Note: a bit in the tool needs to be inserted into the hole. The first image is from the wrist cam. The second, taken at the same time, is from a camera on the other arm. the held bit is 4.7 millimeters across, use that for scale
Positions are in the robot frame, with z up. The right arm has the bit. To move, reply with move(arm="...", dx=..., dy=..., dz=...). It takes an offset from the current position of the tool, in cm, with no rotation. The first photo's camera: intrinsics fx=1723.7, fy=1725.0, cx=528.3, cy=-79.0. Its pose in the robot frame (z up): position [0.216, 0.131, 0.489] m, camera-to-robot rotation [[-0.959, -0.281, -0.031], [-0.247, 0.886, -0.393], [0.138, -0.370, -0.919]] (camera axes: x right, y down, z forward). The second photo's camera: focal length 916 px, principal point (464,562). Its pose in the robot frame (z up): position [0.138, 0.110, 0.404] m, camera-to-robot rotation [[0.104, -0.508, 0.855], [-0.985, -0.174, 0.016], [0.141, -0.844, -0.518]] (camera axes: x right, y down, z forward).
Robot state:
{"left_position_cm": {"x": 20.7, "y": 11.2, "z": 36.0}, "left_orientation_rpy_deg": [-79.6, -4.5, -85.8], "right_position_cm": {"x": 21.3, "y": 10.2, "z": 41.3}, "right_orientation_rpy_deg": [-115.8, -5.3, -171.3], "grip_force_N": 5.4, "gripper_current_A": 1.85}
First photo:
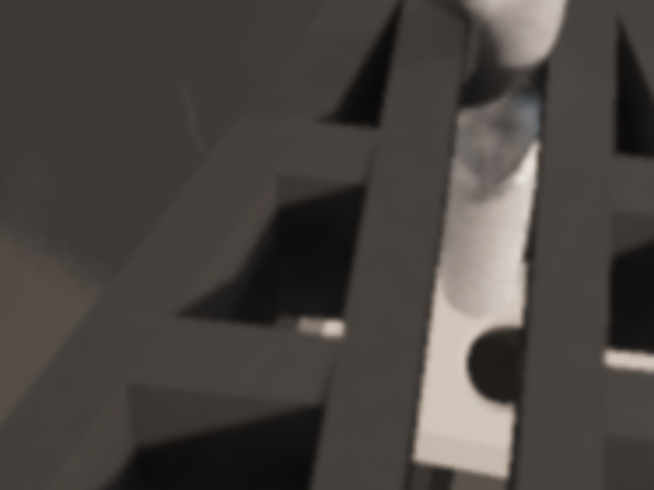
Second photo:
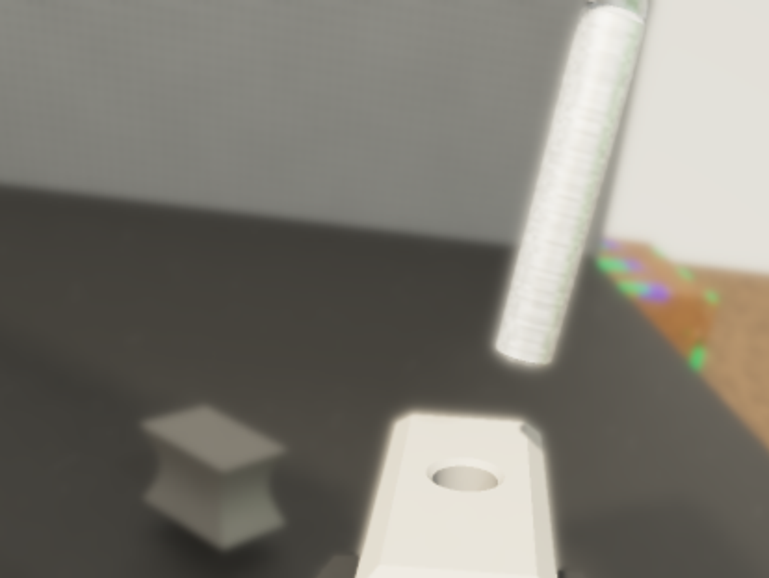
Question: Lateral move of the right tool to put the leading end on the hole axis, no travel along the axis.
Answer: move(arm="right", dx=-0.4, dy=0.4, dz=0.0)
